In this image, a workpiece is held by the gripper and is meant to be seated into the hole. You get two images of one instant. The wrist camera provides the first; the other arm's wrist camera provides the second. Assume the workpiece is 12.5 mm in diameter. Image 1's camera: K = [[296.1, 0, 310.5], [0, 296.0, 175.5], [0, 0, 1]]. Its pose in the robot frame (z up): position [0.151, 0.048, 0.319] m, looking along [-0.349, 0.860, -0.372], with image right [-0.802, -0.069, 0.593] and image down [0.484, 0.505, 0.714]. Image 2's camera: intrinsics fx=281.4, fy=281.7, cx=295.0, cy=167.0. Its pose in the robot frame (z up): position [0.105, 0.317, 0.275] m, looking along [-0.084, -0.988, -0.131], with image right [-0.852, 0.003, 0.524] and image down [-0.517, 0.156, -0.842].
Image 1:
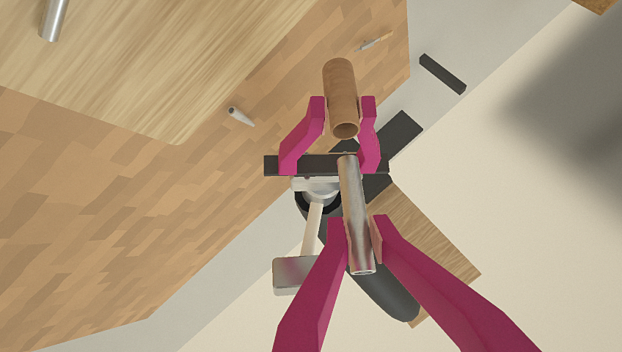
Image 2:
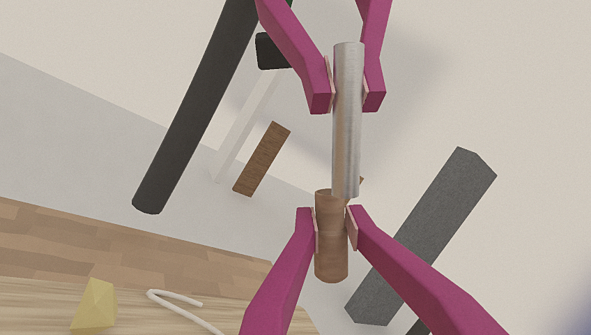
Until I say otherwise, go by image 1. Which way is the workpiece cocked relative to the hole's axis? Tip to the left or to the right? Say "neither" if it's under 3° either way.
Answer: neither
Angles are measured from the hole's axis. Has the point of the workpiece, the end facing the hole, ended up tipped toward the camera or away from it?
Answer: Toward the camera
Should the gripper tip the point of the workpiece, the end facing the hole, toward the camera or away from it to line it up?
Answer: Away from it
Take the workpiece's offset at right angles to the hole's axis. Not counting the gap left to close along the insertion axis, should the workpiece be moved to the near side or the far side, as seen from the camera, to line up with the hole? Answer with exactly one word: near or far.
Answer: near
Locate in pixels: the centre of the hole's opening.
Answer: (345, 131)
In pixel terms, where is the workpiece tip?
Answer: (347, 160)
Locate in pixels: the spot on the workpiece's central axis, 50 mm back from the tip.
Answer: (359, 245)
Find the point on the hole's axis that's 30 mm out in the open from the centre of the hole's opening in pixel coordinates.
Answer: (352, 180)
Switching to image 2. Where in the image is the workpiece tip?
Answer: (345, 194)
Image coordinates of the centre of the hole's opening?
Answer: (329, 191)
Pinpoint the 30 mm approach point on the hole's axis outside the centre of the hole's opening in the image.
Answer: (328, 135)
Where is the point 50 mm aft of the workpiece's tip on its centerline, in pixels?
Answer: (348, 79)
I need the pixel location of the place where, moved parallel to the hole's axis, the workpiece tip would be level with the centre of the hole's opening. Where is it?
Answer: (345, 202)
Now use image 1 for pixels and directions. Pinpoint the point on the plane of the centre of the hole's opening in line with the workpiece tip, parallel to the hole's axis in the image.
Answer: (346, 154)
